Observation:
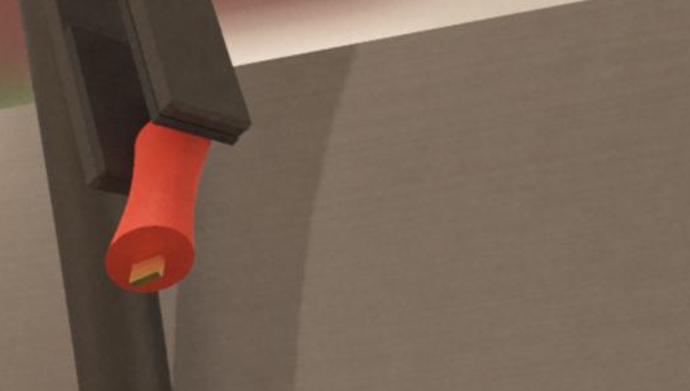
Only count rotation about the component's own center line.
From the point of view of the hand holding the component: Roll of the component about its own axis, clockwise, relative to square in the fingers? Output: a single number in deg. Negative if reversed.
-23
